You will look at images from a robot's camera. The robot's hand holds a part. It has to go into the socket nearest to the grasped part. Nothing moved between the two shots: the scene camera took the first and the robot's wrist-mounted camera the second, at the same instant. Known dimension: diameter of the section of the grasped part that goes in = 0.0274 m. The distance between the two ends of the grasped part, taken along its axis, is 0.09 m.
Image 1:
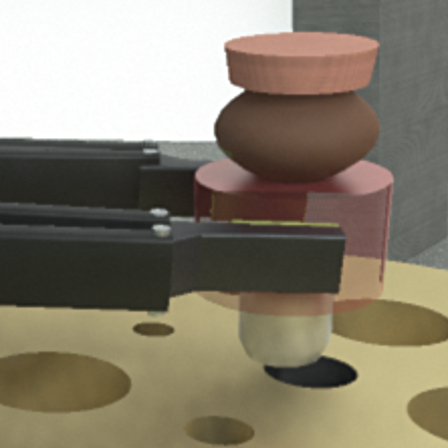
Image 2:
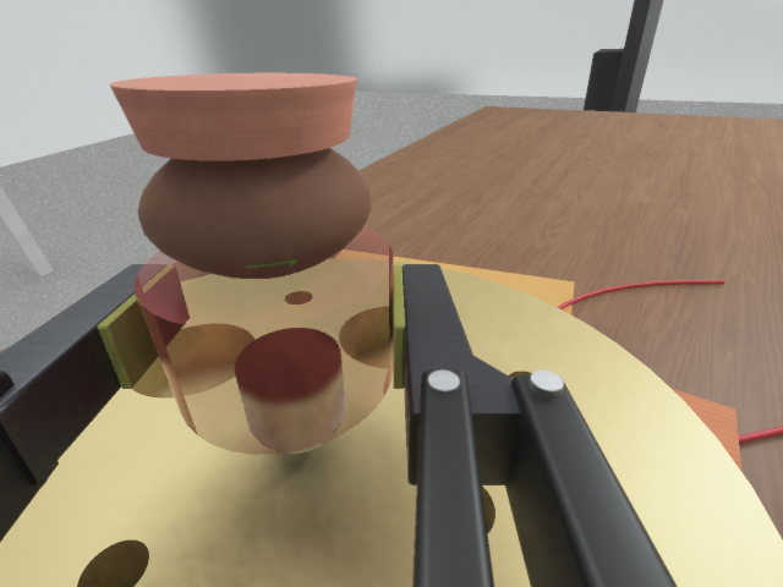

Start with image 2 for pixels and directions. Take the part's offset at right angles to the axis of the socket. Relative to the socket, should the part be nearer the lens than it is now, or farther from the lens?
Farther

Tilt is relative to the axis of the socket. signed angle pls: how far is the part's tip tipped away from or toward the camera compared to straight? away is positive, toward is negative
+3°

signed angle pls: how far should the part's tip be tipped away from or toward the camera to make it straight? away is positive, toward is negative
-3°
